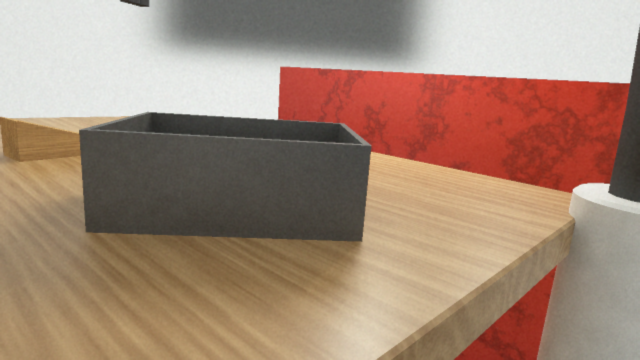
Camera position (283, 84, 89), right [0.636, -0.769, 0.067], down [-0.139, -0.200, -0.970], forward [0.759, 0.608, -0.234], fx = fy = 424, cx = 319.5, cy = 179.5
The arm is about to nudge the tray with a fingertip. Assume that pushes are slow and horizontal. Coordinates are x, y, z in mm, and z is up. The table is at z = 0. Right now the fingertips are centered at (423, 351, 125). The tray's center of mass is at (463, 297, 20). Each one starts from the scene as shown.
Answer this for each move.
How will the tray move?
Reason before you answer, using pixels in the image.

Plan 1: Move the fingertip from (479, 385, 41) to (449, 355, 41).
Center of mass: (239, 178)
Path: (184, 128) to (170, 136)
Looking along the push, its line passes 52 mm right of the center of mass.
Pushing on the right turns it counterclockwise.
Answer: It slides, and turns counterclockwise by about 15° (seen from above).

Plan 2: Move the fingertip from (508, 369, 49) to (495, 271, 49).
Center of mass: (239, 178)
Path: (224, 120) to (302, 137)
Looking along the push, its line passes 35 mm left of the center of mass.
Pushing on the left turns it clockwise.
Answer: It slides, and turns clockwise by about 35° (seen from above).

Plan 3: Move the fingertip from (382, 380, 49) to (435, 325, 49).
Center of mass: (239, 178)
Path: (52, 125) to (176, 132)
The line of the push goes through the center of mass.
That leaves almost no lever to turn it.
Answer: It slides along with almost no turn.
